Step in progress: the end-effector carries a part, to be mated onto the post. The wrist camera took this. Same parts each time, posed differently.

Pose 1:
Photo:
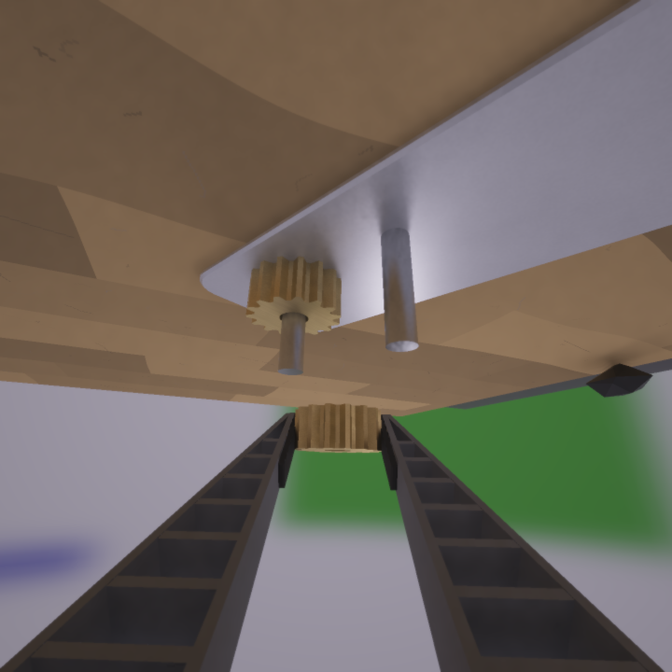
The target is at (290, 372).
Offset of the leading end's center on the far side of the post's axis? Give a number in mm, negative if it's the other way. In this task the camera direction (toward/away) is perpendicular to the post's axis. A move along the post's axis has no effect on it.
25.2
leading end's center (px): (338, 410)
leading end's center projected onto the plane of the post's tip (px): (338, 390)
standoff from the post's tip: 8.1 mm

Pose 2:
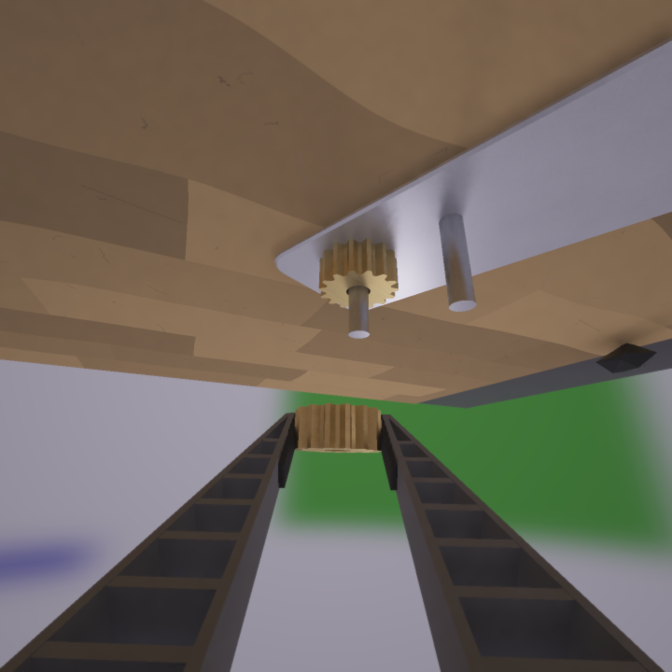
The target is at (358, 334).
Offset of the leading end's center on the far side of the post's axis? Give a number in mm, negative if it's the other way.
9.0
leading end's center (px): (338, 410)
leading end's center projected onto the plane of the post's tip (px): (338, 342)
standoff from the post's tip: 28.0 mm

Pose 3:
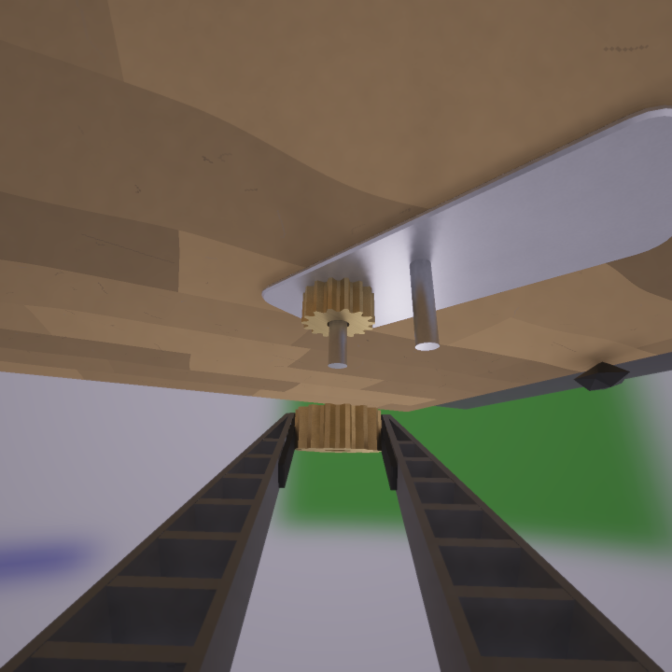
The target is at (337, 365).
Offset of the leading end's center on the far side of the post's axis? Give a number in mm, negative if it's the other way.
-5.9
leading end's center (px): (338, 410)
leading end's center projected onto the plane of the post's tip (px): (338, 361)
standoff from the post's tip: 19.6 mm

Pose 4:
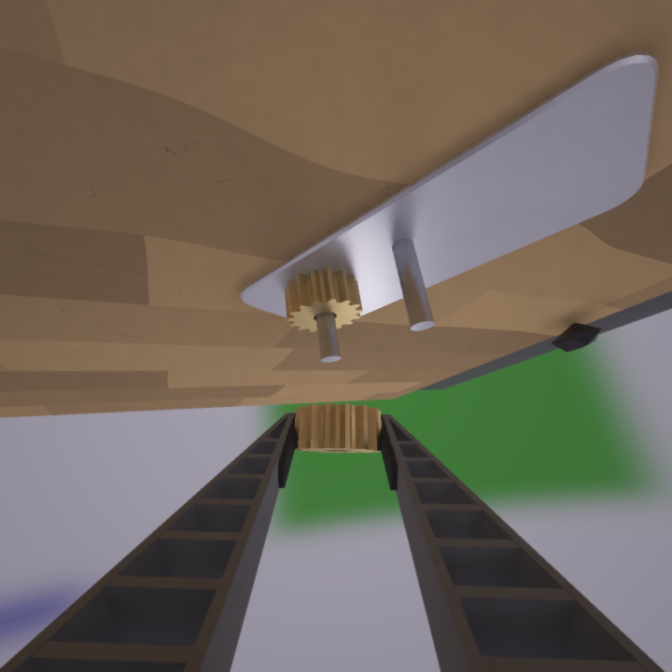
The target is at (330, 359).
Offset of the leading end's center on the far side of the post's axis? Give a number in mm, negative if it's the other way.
-0.1
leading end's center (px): (338, 410)
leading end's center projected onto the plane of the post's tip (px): (330, 359)
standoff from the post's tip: 20.9 mm

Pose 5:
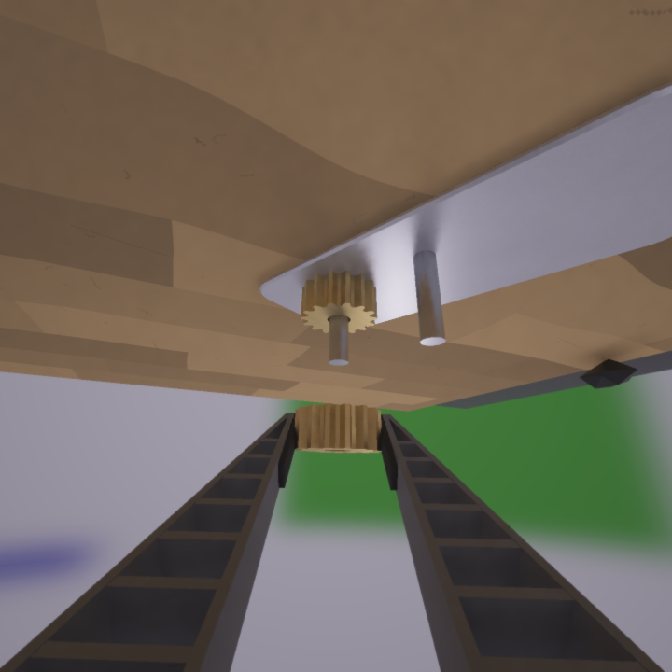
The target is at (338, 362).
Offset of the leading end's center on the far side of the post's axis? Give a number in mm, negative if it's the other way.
0.0
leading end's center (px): (338, 410)
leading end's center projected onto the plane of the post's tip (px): (338, 362)
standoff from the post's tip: 19.3 mm

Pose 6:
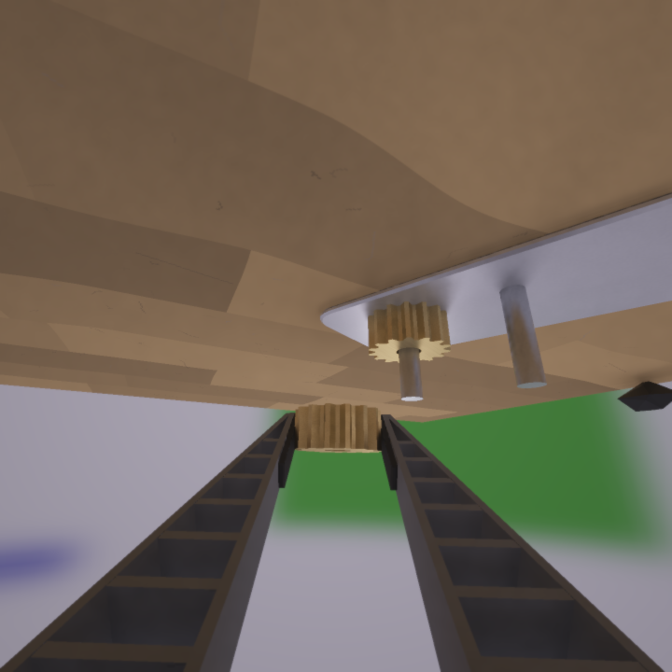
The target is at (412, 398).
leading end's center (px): (338, 410)
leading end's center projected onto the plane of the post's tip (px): (338, 398)
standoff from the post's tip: 4.6 mm

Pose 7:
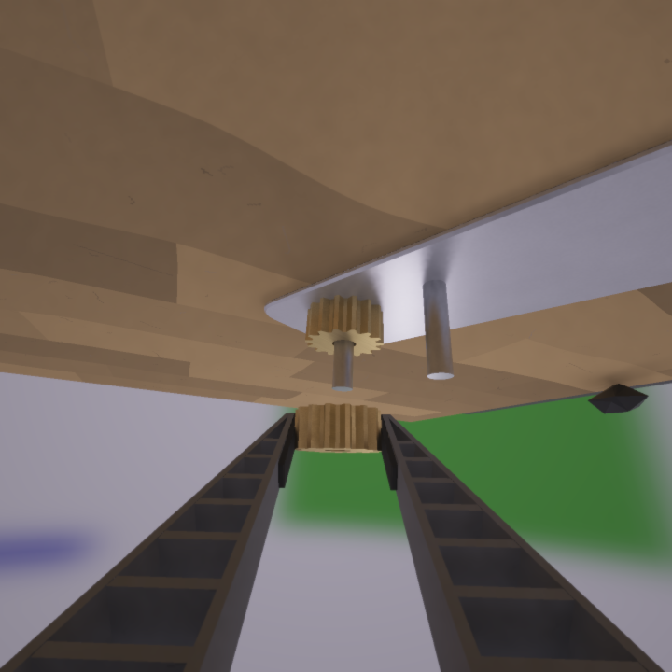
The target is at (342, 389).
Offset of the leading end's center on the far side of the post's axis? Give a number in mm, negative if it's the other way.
-0.8
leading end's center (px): (338, 410)
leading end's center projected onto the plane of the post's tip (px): (339, 388)
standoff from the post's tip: 8.7 mm

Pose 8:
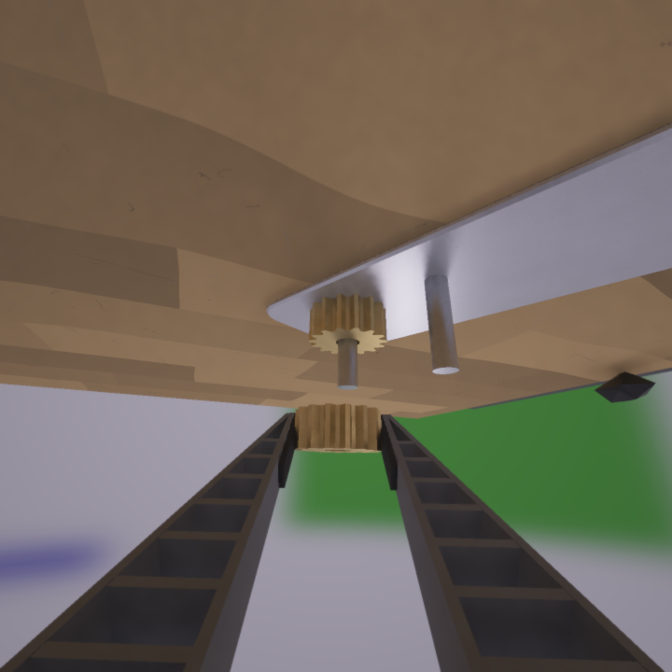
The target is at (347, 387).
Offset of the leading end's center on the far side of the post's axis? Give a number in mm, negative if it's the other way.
-0.7
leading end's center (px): (338, 410)
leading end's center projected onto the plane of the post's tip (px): (338, 387)
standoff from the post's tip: 9.3 mm
